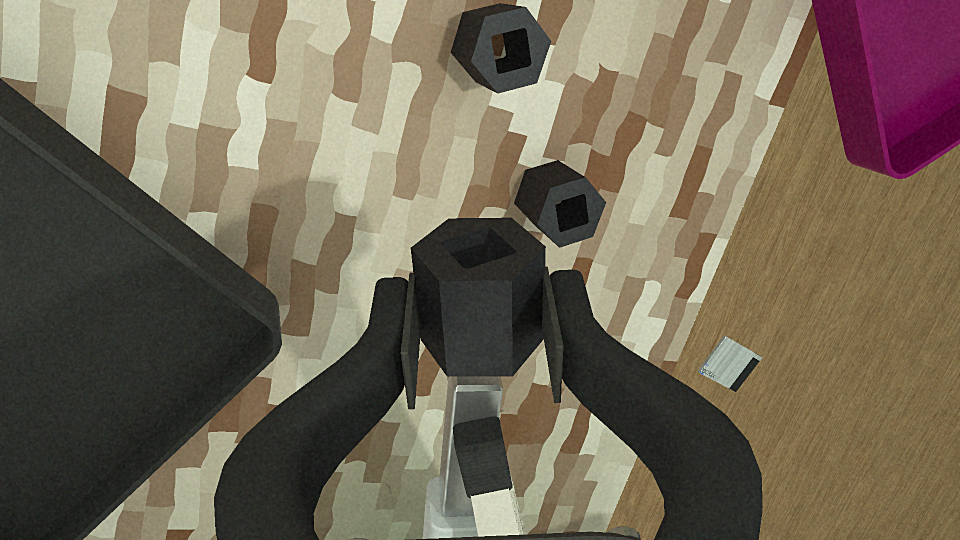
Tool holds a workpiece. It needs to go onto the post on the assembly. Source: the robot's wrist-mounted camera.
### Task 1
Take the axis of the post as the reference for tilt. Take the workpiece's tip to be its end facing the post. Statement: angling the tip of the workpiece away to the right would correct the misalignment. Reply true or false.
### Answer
false
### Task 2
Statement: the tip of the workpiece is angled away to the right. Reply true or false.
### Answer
true
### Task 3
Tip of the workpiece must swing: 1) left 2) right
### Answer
1
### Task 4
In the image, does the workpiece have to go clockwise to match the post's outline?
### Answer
Yes.
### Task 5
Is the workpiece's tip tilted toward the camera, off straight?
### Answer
No.
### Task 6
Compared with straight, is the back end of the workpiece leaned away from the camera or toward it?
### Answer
Toward the camera
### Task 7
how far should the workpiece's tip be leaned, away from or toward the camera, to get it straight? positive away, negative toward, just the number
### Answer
-3°
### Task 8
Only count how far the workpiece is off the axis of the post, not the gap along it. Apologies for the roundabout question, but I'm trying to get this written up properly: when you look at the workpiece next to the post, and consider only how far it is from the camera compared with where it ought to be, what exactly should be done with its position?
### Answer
Move it farther from the camera
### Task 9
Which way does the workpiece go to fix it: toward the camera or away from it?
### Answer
Away from the camera, 2.0 mm.
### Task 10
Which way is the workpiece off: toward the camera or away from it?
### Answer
Toward the camera, 2.0 mm.
